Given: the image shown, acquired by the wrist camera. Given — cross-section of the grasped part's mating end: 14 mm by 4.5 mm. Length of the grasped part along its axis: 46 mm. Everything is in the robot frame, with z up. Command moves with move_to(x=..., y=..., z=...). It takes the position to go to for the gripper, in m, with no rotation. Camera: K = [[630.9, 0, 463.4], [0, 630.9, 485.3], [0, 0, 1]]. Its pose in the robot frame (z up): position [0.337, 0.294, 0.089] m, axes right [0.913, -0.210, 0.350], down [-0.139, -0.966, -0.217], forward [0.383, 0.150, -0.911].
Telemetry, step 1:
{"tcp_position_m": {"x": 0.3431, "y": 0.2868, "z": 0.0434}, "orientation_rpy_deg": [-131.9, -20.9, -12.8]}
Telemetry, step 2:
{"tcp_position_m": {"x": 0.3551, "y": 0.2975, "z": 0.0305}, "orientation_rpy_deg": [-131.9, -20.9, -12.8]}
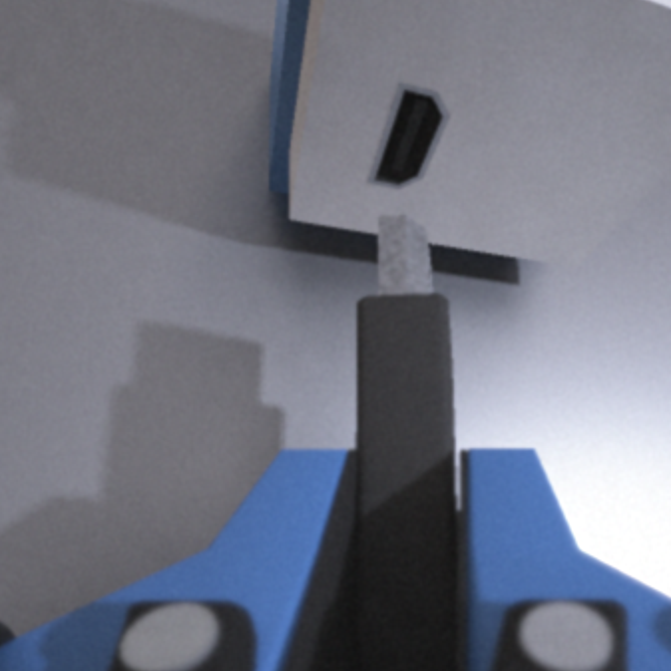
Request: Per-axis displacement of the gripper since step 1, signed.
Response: {"x": 0.0120, "y": 0.0107, "z": -0.0129}

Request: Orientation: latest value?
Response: [-131.9, -20.9, -12.8]

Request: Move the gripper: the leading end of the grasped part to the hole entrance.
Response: move_to(x=0.3594, y=0.3139, z=0.0276)
